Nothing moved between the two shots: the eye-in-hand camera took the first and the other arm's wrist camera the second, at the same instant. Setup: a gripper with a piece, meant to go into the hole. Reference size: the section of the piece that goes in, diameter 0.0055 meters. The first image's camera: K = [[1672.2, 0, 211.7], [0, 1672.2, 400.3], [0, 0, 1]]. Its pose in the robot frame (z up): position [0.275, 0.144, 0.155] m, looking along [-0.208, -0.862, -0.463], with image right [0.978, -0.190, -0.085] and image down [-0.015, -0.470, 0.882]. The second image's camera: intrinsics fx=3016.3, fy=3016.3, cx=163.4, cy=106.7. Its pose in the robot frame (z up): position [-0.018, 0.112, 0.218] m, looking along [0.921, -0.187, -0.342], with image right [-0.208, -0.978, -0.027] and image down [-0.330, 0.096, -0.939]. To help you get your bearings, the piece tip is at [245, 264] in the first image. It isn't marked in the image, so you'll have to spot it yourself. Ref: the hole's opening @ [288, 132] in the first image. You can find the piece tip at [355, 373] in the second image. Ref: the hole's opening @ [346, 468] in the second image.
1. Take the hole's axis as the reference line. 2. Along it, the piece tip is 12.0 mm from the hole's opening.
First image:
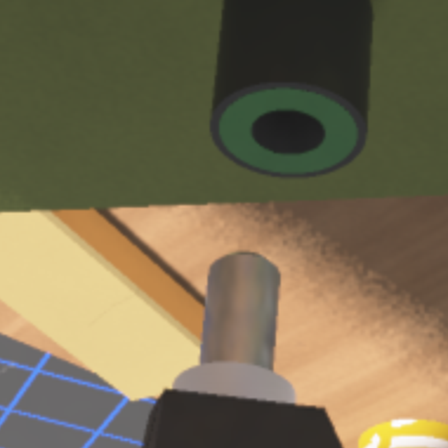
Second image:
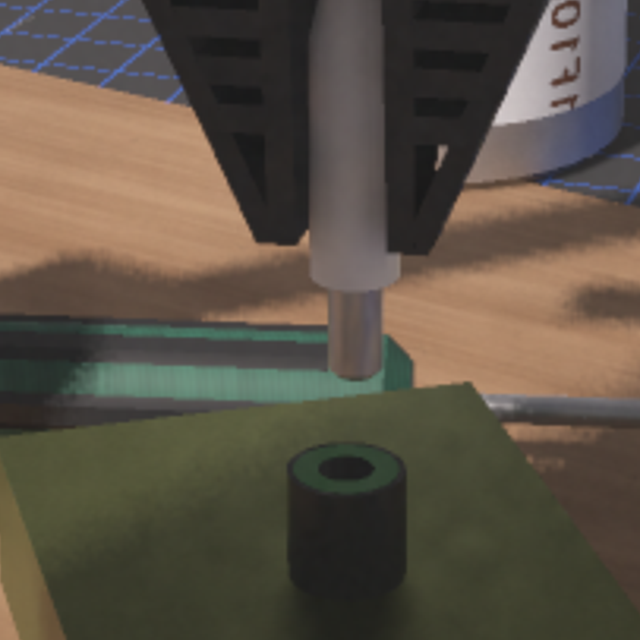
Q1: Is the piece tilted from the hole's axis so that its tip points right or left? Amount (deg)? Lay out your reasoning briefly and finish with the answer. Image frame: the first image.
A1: Tip at [245, 264]
10 mm back along its center line: [234, 380]
If it were straight, that would be at [234, 380]
The difference has a component of 0.0 px left
At about 13.67 px/mm, that's 0.0 / 13.67 = 0.0 mm
Its tail end leans asin(0.0 / 10) = 0° that way
Answer: 0°

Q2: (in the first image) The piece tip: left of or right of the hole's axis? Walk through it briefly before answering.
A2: Tip at [245, 264], hole at [288, 132]
Gap along the axis ≈ 12.0 mm
Pushed straight in, it lands at [256, 136]
Its miss has a component of 30.7 px left
Scale that way ≈ 12.66 px/mm
Offset = 30.7 / 12.66 = 2.4 mm
Answer: left
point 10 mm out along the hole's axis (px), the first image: [279, 238]
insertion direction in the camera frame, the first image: [0.09, -0.88, 0.46]
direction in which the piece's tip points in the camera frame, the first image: [0.09, -0.88, 0.46]
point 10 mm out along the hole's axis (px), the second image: [345, 381]
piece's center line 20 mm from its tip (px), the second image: [354, 190]
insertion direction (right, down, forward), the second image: [0.03, 0.94, 0.34]
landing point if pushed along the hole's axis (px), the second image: [356, 479]
